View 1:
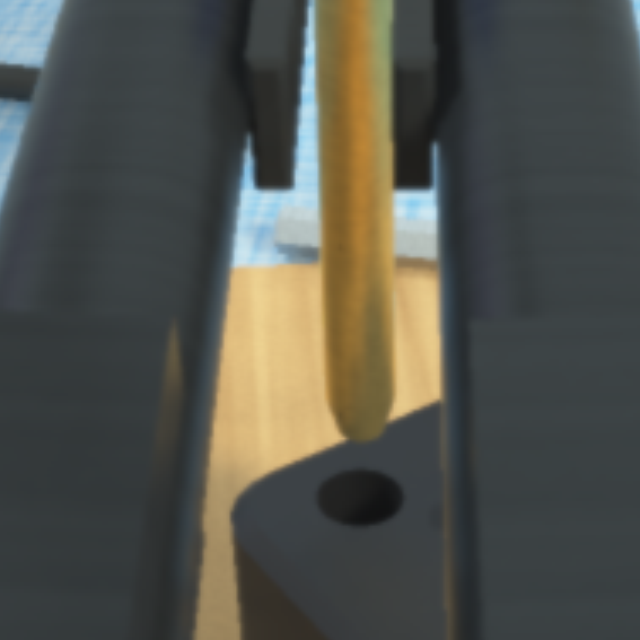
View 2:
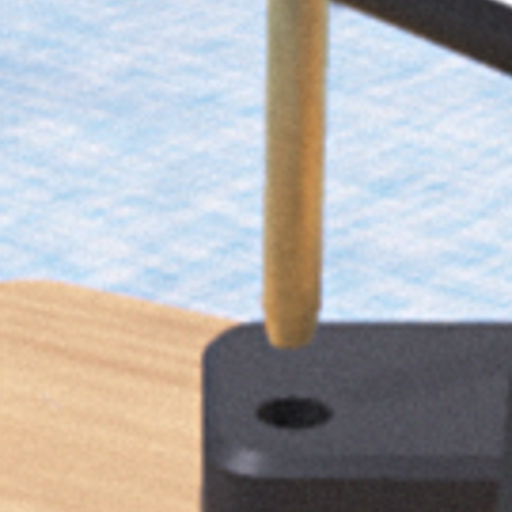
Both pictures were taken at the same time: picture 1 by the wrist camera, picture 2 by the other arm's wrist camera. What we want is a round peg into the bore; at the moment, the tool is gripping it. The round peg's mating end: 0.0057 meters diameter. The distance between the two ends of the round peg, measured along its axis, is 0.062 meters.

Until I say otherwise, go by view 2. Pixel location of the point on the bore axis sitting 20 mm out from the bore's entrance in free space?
[298, 213]

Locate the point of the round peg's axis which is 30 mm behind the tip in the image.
[297, 28]

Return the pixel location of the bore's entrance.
[293, 413]

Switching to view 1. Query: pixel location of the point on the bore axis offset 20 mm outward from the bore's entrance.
[356, 304]

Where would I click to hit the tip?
[361, 426]

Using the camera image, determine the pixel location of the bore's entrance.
[360, 497]

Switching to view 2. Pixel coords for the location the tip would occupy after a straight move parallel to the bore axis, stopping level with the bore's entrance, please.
[288, 410]

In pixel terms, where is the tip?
[290, 340]

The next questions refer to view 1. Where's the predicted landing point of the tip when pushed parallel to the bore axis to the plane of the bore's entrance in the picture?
[362, 492]

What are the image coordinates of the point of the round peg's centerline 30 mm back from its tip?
[355, 104]

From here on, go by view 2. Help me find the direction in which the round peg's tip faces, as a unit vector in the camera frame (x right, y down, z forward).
[0.01, 0.90, 0.43]
